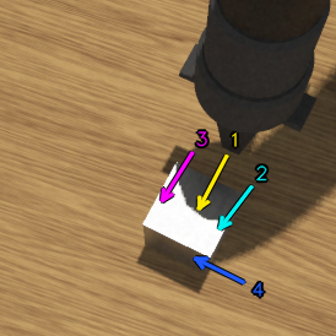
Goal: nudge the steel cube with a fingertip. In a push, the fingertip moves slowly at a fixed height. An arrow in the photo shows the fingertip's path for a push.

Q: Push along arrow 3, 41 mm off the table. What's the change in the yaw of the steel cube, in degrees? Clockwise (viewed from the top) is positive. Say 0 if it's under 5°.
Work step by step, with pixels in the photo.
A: The push goes from (192, 153) to (162, 200).
In the photo, it goes mostly down.
The center of mass is at (191, 220). Projected to the push's height, it's at (192, 214).
The push's line passes left of the center of mass.
Pushing down, left of the center of mass, turns it counterclockwise.
Answer: -31
